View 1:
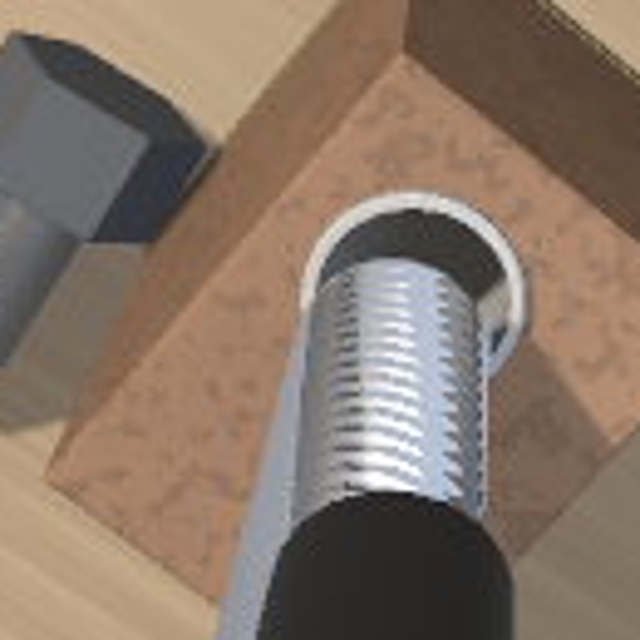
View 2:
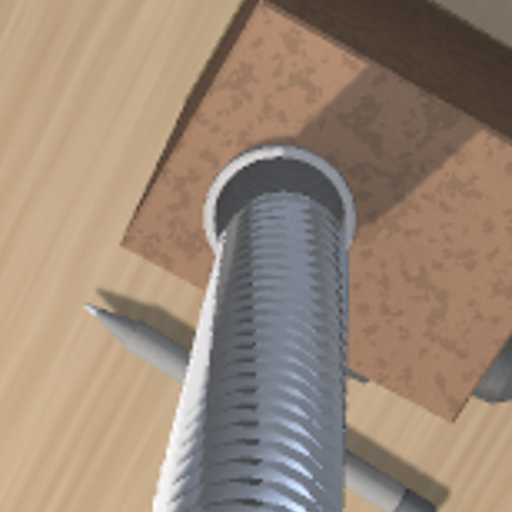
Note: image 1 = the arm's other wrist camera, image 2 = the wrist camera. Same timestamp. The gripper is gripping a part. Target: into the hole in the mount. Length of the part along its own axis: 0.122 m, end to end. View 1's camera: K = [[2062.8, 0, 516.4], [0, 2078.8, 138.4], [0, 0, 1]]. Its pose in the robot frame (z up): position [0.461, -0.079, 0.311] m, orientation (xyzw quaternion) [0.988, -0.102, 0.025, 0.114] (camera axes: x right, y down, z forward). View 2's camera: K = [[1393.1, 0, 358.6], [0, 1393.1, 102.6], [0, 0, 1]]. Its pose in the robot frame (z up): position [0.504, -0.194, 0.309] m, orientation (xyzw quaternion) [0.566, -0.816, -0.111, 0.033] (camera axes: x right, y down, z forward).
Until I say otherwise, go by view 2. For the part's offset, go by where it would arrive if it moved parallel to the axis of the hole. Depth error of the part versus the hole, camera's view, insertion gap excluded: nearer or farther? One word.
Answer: farther

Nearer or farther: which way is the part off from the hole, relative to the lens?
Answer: Farther

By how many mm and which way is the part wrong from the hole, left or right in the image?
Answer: 1.5 mm right

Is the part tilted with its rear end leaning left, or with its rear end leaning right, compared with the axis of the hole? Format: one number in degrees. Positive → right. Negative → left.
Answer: 0
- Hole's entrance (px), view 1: [413, 302]
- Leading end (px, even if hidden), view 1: [393, 345]
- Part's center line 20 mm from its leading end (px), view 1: [381, 425]
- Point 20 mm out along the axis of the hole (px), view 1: [407, 376]
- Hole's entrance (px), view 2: [279, 220]
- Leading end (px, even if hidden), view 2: [284, 250]
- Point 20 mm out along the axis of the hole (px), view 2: [272, 267]
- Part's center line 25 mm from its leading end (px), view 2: [275, 321]
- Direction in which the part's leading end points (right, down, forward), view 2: [0.00, -0.28, 0.96]
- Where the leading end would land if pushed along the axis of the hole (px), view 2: [287, 229]
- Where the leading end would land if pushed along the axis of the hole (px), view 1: [396, 311]

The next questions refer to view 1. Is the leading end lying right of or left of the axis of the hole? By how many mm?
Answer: 1.6 mm left

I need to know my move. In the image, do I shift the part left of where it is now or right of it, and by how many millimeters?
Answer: Right of it, 1.6 mm
